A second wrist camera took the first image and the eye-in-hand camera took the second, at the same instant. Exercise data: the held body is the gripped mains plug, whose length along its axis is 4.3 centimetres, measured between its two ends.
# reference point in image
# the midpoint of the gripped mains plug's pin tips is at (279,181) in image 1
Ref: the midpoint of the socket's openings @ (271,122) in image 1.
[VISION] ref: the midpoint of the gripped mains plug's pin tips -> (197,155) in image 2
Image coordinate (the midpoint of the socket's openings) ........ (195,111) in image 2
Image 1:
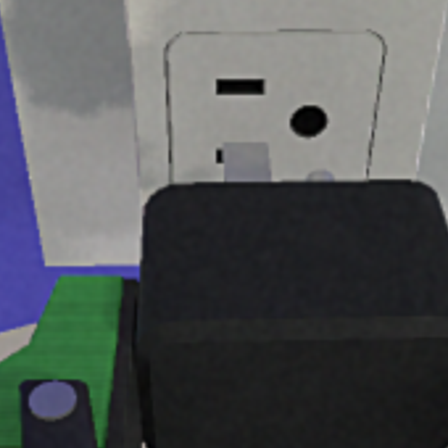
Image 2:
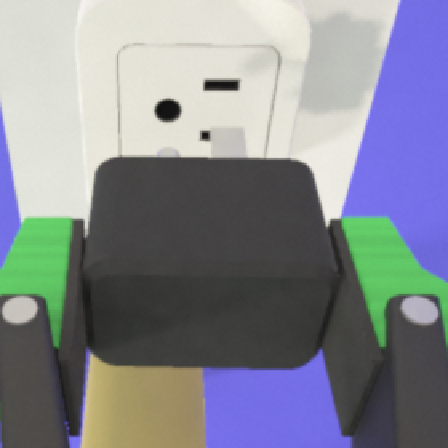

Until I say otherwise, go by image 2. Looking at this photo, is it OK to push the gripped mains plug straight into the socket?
Yes. It's lined up and straight, so push it straight in.
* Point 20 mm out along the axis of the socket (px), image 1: (281,198)
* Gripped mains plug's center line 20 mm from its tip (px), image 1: (290,272)
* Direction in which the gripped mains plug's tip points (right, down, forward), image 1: [-0.03, -0.71, 0.71]
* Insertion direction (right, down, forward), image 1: [-0.02, -0.71, 0.71]
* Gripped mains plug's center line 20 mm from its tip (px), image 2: (201,223)
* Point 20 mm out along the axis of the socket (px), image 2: (198,168)
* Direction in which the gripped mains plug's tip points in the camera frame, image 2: [0.03, -0.71, 0.71]
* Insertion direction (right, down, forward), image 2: [0.02, -0.71, 0.71]
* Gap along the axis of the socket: 16.0 mm
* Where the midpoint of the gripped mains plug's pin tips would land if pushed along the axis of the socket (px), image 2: (195,111)
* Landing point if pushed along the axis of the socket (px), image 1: (271,122)
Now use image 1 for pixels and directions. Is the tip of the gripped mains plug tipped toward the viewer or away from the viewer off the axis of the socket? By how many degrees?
0°
